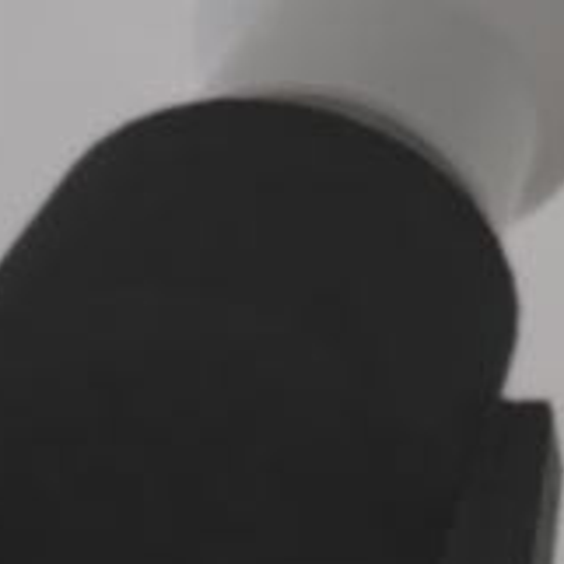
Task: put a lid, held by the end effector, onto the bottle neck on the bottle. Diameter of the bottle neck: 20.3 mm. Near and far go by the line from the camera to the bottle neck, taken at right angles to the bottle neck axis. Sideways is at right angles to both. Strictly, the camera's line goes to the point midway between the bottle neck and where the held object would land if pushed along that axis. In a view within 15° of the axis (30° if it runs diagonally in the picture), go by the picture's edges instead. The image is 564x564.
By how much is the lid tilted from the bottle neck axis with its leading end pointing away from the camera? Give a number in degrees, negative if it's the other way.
0
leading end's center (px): (285, 294)
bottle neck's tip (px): (318, 235)
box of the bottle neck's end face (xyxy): [148, 93, 487, 364]
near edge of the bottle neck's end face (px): (380, 112)
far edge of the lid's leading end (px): (210, 446)
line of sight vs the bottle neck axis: 40°
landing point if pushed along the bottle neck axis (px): (316, 230)
